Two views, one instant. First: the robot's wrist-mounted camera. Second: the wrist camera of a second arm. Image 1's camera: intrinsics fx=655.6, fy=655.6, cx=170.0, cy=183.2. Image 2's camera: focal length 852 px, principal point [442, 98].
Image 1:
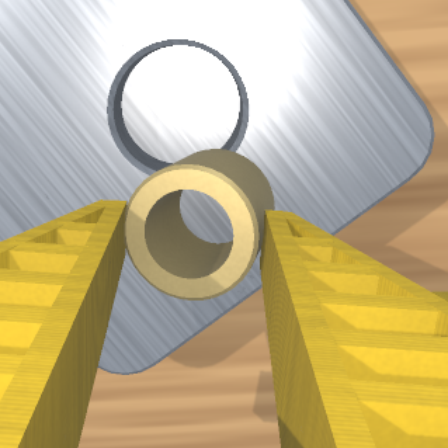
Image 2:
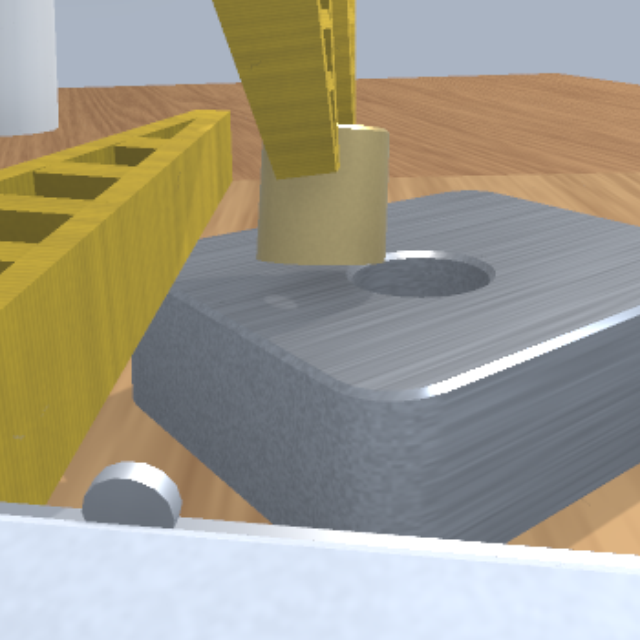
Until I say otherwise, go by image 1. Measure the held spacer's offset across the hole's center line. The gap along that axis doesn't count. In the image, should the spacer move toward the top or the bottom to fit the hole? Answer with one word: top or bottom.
top
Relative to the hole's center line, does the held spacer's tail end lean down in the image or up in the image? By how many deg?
up, 1.9 degrees
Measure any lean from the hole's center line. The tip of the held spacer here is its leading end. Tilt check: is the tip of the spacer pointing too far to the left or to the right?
right
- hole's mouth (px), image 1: [177, 111]
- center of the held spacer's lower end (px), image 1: [216, 206]
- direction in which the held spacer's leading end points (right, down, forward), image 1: [0.26, -0.16, 0.95]
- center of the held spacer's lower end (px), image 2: [321, 259]
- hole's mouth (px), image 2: [421, 272]
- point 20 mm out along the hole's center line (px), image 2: [421, 176]
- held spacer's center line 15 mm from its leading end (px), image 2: [324, 181]
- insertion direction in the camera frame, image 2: [-0.01, 0.99, 0.11]
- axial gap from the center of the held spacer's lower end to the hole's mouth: 5.4 mm
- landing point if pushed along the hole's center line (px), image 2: [321, 286]
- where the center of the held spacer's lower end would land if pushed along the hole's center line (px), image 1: [216, 200]
